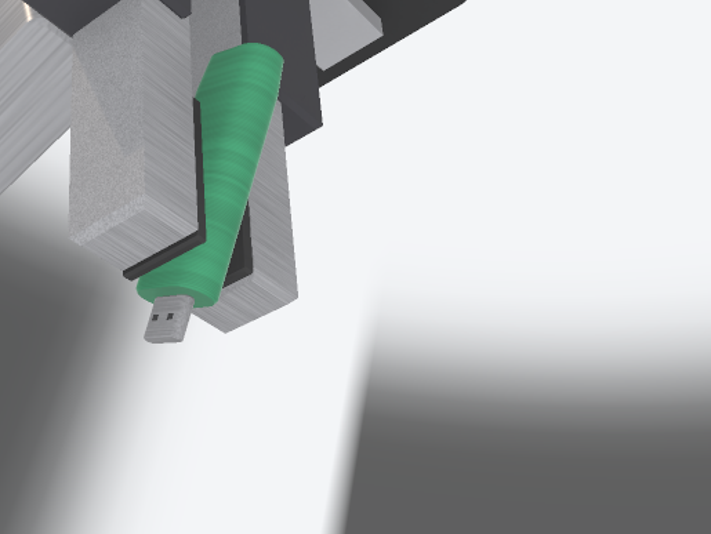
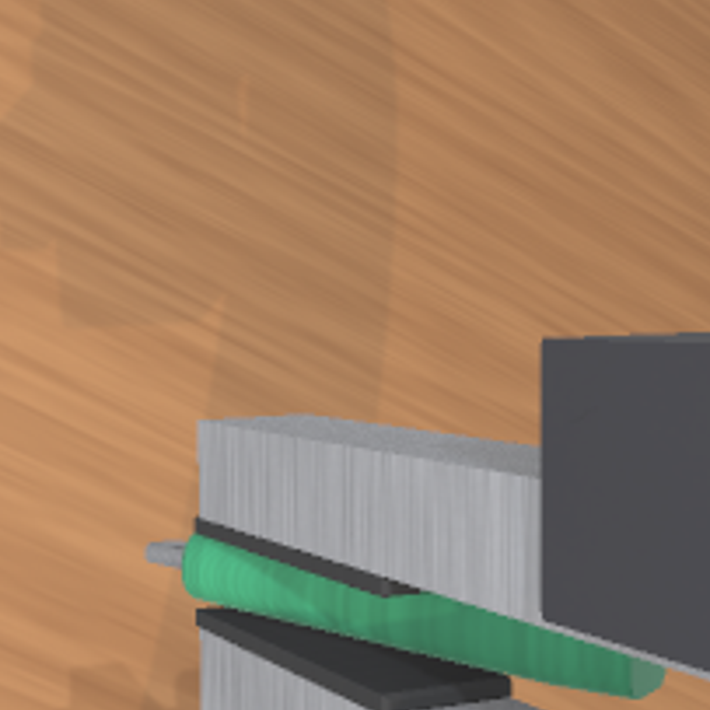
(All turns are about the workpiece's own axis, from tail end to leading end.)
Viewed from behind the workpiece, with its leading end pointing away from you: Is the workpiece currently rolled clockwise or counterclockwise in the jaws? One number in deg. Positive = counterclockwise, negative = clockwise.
-6
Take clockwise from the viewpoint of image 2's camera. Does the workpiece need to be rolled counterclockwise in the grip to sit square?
Yes
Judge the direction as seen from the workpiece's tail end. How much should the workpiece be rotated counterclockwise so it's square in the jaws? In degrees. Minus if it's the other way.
6
